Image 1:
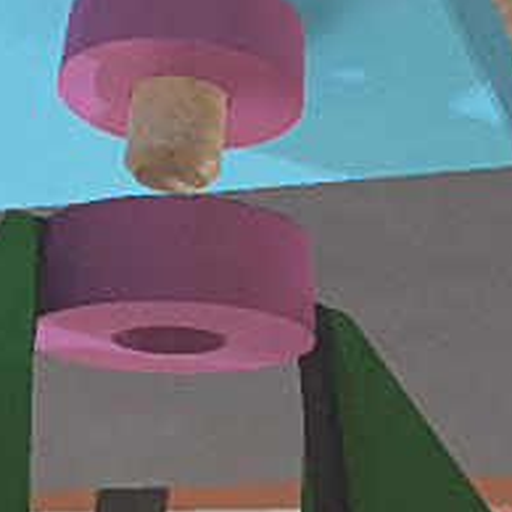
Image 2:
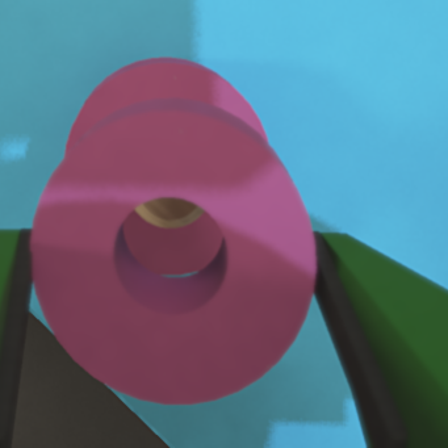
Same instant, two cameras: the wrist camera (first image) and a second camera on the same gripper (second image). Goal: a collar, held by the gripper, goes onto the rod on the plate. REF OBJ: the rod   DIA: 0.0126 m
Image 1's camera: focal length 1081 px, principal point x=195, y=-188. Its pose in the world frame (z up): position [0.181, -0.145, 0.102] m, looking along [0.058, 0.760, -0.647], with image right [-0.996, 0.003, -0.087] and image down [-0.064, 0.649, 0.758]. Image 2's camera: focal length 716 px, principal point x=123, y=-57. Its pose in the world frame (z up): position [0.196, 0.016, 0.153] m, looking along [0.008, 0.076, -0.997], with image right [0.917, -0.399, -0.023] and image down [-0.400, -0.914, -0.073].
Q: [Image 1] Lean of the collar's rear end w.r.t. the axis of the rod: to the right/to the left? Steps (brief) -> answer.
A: Leading end at x=172, y=241
10 mm back along its center line: x=170, y=331
If it were straight, that would be at x=164, y=330
The difference has a component of 6.1 px to the right
At about 8.78 px/mm, that's 6.1 / 8.78 = 0.7 mm
Its rear end leans asin(0.7 / 10) = 4° that way, so its leading end points to the left
=> right
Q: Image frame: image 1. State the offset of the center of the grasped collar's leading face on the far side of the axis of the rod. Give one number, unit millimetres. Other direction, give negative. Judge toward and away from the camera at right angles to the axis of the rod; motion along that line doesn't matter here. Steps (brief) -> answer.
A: Image 1: leading end at x=172, y=241, rod at x=171, y=179
Image 2: leading end at x=173, y=225, rod at x=170, y=186
Let g be the gap along the axis, d the offset away from image 1's camera, and s the offset to the right in image 1
s ≈ 1.0 mm
In image 1 it looks 6.9 mm out along the axis: 0.93 g + 0.37 d = 6.9
In image 2 it looks 4.8 mm out along the axis: 0.25 g - 0.95 d + 0.19 s = 4.8
Solving: g = 8.5 mm, d = -2.6 mm
=> -2.6
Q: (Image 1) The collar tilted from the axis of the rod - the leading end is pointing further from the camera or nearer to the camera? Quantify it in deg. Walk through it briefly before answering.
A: Leading end at x=172, y=241
10 mm back along its center line: x=170, y=331
If it were straight, that would be at x=164, y=330
The difference has a component of 0.7 px further from the camera
At about 2.47 px/mm, that's 0.7 / 2.47 = 0.3 mm
Its rear end leans asin(0.3 / 10) = 2° that way, so its leading end points nearer to the camera
=> nearer, 2°
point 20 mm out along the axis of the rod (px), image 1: x=153, y=349
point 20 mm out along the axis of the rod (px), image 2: x=177, y=232
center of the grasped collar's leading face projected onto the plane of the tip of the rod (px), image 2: x=170, y=206
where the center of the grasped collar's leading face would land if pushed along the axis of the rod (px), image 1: x=179, y=172
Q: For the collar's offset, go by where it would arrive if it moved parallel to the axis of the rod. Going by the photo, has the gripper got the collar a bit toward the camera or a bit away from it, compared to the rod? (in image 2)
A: A bit away from the camera, 2.7 mm.
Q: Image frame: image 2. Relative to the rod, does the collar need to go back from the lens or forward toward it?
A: Forward toward the lens, 2.7 mm.
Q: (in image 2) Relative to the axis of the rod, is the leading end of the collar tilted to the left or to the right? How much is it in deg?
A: right, 4°
